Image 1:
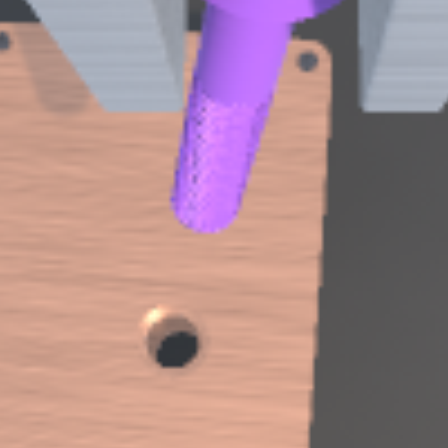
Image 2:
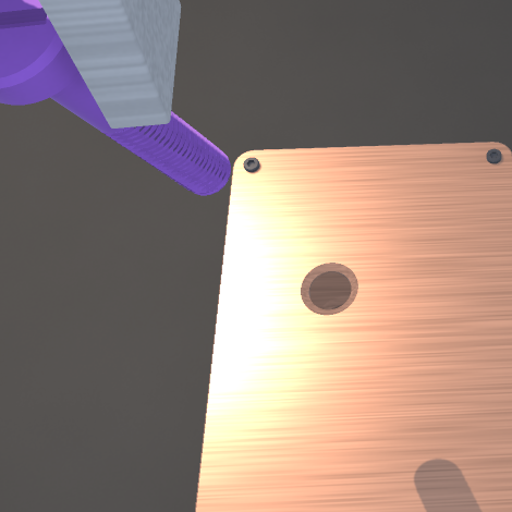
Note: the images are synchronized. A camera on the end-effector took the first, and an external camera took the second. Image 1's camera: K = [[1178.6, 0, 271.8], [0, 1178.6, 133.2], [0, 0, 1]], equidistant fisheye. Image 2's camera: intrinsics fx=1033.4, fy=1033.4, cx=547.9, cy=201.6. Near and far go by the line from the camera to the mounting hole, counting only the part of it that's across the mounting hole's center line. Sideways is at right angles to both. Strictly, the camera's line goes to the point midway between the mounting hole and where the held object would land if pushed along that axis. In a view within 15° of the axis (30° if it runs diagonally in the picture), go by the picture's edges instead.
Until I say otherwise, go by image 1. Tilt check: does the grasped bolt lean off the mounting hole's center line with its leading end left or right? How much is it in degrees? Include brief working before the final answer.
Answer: Leading end at (205, 202)
30 mm back along its center line: (231, 93)
If it were straight, that would be at (192, 136)
The difference has a component of 37.8 px right
At about 8.42 px/mm, that's 37.8 / 8.42 = 4.5 mm
Its top leans asin(4.5 / 30) = 9° that way, so its leading end points left
Answer: Left, 9 degrees

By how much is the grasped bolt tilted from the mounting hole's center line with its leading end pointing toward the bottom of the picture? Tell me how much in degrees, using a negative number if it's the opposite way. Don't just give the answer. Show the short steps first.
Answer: Leading end at (205, 202)
30 mm back along its center line: (231, 93)
If it were straight, that would be at (192, 136)
The difference has a component of 45.5 px toward the top of the picture
At about 7.96 px/mm, that's 45.5 / 7.96 = 5.7 mm
Its top leans asin(5.7 / 30) = 11° that way, so its leading end points toward the bottom of the picture
Answer: +11

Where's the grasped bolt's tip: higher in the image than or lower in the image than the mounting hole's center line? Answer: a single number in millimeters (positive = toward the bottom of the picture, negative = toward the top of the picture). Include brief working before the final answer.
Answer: Leading end at (205, 202), mounting hole at (172, 340)
Gap along the axis ≈ 77.9 mm
Pushed straight in, it lands at (224, 300)
Its miss has a component of 40.7 px toward the top of the picture
Scale that way ≈ 4.79 px/mm
Offset = 40.7 / 4.79 = 8.5 mm
Answer: -8.5

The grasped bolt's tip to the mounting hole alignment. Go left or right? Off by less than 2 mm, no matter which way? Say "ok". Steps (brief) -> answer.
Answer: Leading end at (205, 202), mounting hole at (172, 340)
Gap along the axis ≈ 77.9 mm
Pushed straight in, it lands at (224, 300)
Its miss has a component of 51.6 px right
Scale that way ≈ 4.86 px/mm
Offset = 51.6 / 4.86 = 10.6 mm
Answer: Left
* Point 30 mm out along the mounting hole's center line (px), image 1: (159, 316)
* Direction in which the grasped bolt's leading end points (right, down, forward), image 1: [-0.15, 0.49, 0.86]
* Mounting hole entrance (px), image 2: (329, 288)
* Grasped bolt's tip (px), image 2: (207, 172)
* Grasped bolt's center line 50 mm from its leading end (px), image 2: (65, 68)
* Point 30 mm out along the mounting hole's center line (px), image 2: (308, 238)
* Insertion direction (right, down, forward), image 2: [-0.02, 0.48, 0.88]
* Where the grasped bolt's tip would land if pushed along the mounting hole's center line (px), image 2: (289, 322)

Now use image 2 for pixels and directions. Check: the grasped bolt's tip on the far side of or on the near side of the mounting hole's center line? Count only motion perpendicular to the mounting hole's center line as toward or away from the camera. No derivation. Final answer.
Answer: Near side
